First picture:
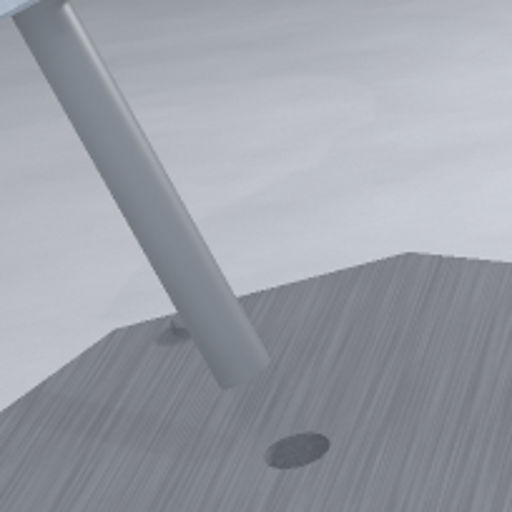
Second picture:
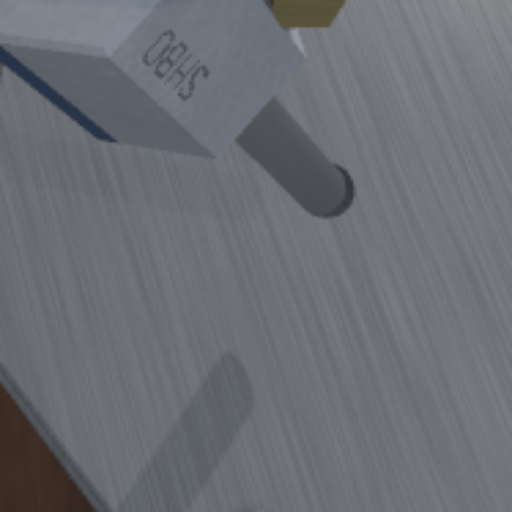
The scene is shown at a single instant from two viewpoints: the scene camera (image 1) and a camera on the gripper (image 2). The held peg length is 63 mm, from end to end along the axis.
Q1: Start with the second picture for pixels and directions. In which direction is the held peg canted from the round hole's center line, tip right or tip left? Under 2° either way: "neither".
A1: right
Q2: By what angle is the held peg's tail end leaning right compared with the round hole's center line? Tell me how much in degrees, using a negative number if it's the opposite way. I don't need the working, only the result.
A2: -19
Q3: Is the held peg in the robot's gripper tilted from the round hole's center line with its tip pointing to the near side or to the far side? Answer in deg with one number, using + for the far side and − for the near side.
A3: +8
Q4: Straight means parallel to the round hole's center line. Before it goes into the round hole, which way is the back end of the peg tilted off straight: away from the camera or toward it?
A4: The back end is tilted 8° toward the camera.
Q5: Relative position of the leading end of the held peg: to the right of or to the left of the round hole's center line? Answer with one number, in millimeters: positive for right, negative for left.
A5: -0.5
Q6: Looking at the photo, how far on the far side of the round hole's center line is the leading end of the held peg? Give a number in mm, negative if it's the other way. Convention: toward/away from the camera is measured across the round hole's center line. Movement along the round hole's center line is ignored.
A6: -3.7
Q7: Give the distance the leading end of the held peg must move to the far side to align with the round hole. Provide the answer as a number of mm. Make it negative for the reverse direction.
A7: +3.7
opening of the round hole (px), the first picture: x=296, y=450
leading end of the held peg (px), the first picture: x=245, y=373
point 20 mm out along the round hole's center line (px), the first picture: x=259, y=263
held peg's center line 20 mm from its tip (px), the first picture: x=143, y=191
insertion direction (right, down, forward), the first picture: [0.14, 0.96, 0.26]
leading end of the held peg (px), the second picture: x=320, y=189
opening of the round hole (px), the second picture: x=325, y=189
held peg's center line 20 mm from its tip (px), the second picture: x=263, y=128
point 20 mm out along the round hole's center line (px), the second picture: x=344, y=124
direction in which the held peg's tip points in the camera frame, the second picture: [0.35, 0.43, 0.83]
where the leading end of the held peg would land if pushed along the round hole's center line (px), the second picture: x=312, y=219
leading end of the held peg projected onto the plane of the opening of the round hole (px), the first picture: x=265, y=467
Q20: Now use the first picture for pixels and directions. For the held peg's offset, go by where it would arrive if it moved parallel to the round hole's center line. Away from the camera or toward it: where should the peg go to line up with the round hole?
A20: Away from it
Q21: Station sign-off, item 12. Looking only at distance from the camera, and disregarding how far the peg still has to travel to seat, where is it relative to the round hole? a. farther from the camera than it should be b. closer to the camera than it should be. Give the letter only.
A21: b
